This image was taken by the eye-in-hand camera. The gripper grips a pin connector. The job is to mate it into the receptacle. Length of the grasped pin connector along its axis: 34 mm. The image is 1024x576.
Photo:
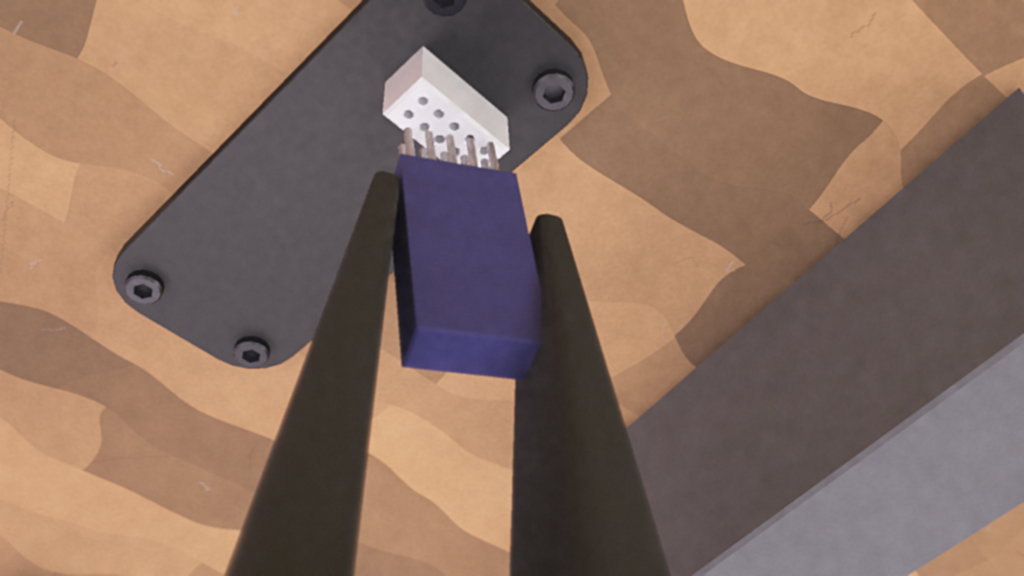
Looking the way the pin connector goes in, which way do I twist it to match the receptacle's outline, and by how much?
Clockwise, 28°
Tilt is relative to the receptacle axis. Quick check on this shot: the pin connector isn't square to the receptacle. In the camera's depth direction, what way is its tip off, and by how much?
Toward the camera, 4°
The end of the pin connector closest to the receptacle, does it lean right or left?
It leans left.
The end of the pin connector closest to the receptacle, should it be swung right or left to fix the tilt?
It should be swung right.
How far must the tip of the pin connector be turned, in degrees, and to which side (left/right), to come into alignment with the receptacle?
5 degrees, right
